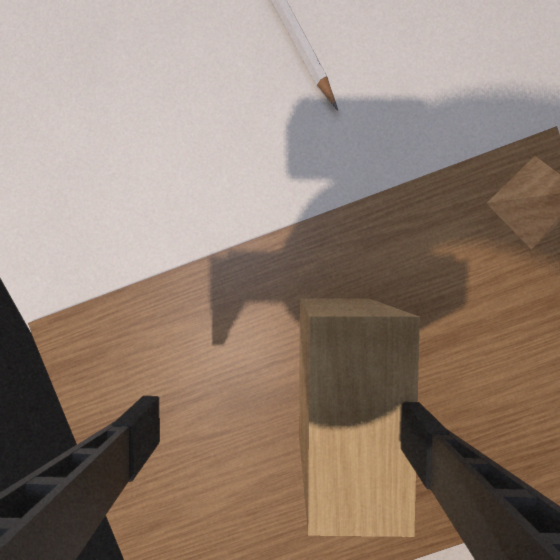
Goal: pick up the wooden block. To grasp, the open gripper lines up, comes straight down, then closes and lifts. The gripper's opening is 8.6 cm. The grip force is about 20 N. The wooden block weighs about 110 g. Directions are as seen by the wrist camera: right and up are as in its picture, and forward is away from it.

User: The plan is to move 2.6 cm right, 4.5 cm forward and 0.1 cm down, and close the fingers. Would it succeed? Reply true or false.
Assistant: true

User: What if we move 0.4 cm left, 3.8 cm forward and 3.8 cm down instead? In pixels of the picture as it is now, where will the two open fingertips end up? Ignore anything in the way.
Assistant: (185, 457) and (359, 461)

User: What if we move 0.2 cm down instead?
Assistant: (160, 425) and (400, 431)

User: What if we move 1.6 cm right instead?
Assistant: (204, 419) and (445, 425)

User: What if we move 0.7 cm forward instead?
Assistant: (168, 409) and (392, 414)

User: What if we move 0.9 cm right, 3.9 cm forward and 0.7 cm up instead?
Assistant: (212, 365) and (384, 369)

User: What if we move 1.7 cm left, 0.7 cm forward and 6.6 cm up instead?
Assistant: (123, 239) and (347, 243)
